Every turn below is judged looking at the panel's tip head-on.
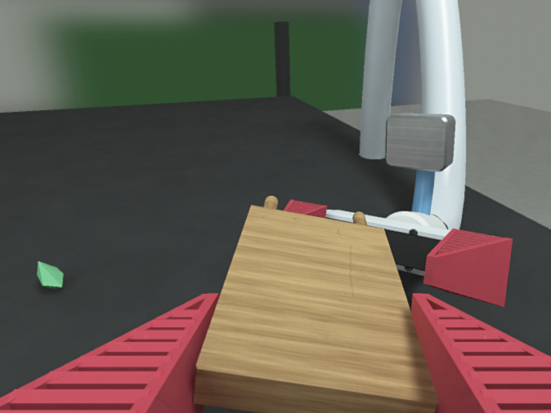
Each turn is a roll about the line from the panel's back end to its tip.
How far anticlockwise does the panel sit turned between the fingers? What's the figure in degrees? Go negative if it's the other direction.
11
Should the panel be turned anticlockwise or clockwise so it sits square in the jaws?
Clockwise
